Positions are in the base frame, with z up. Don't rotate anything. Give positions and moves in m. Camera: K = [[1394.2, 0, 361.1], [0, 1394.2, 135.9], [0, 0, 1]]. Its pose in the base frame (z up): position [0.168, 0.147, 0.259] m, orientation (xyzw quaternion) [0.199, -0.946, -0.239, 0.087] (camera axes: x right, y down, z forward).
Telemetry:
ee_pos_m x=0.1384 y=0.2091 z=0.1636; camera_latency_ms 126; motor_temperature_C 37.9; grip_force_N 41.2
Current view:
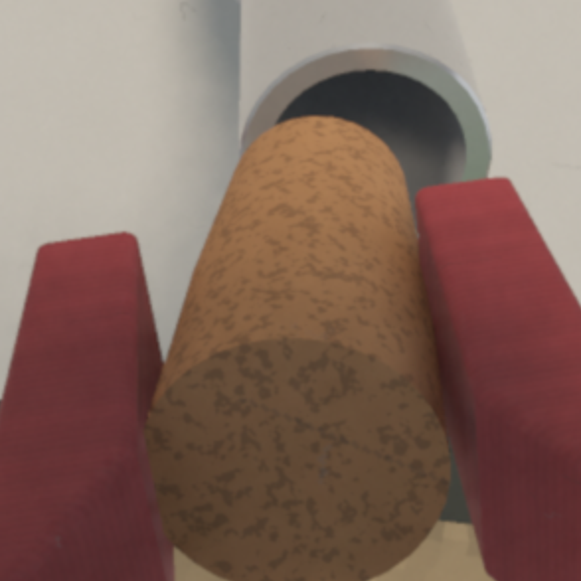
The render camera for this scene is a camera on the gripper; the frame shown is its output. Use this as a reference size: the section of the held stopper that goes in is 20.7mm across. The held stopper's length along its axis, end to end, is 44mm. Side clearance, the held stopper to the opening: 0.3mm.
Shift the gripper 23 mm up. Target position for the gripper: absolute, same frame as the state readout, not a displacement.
x=0.1384 y=0.2091 z=0.1866

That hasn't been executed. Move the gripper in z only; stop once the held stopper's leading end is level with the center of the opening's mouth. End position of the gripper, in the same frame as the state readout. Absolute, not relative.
x=0.1384 y=0.2091 z=0.1537
